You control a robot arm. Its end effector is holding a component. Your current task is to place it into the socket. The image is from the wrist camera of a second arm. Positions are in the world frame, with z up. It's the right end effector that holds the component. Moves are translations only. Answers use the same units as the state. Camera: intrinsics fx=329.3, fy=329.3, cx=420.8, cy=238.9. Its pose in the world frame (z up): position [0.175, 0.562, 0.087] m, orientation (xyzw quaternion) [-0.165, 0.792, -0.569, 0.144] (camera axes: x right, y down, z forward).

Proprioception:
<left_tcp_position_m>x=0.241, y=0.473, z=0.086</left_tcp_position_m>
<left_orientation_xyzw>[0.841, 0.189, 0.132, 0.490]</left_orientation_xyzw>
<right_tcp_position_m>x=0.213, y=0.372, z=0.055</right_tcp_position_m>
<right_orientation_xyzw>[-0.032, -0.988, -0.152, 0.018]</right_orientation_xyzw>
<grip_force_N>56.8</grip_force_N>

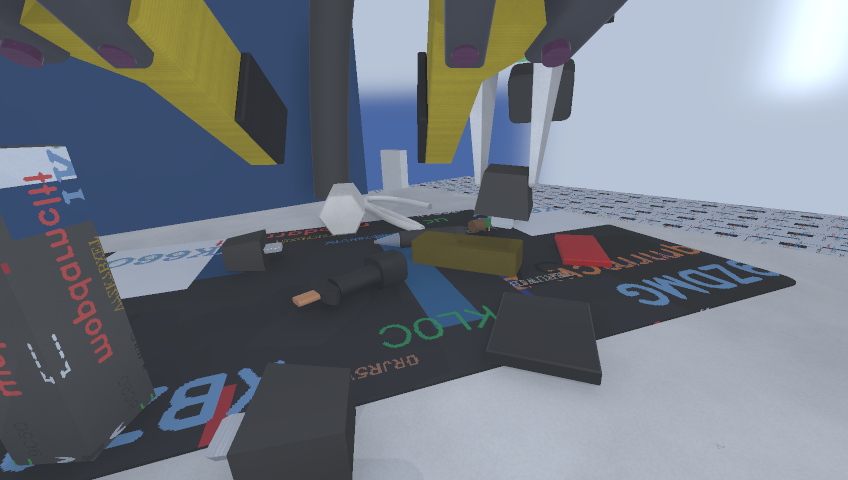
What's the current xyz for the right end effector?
x=0.213, y=0.372, z=0.055
